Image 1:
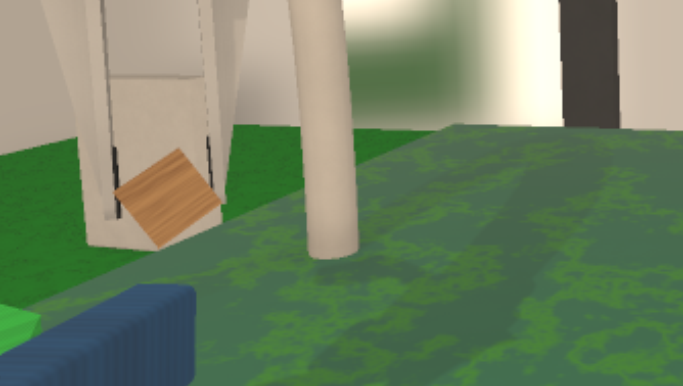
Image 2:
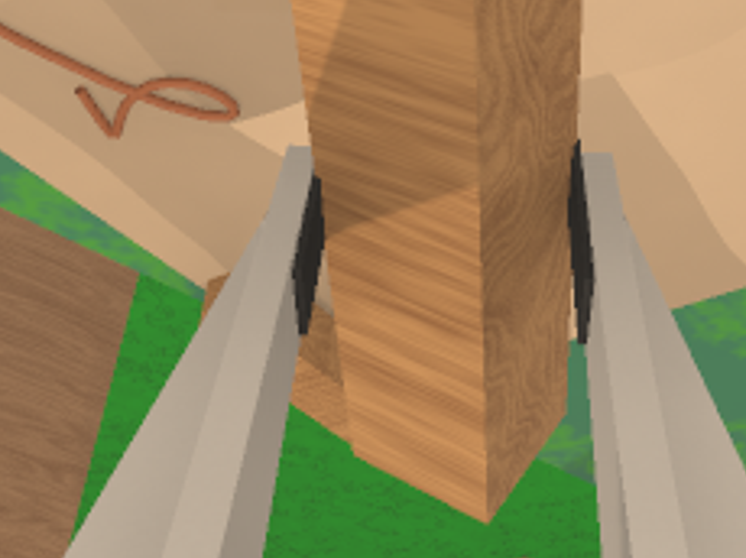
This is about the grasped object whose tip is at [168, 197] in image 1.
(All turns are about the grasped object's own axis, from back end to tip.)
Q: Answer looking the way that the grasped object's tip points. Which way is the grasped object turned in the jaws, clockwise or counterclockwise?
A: clockwise

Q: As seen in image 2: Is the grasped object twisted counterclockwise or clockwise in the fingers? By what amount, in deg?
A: clockwise, 31°
